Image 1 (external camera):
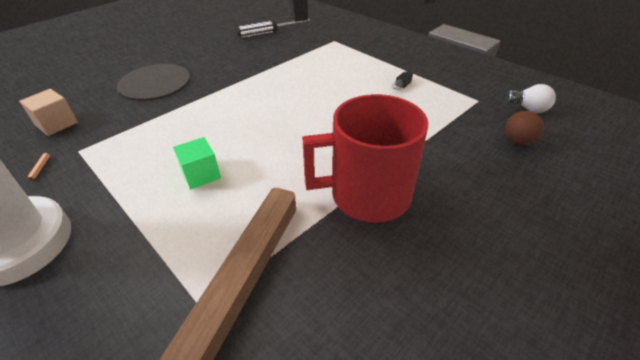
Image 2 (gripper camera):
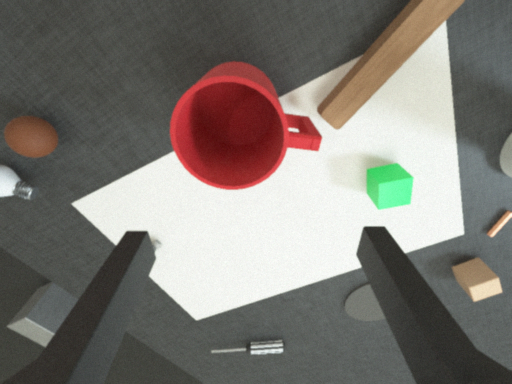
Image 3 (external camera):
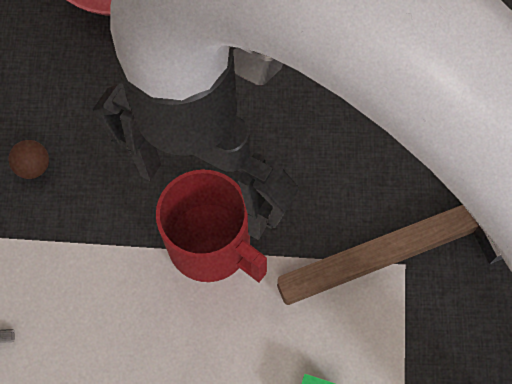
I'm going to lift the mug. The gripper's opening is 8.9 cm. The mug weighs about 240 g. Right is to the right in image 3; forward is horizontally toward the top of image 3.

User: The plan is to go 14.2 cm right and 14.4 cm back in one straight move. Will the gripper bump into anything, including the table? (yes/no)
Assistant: no
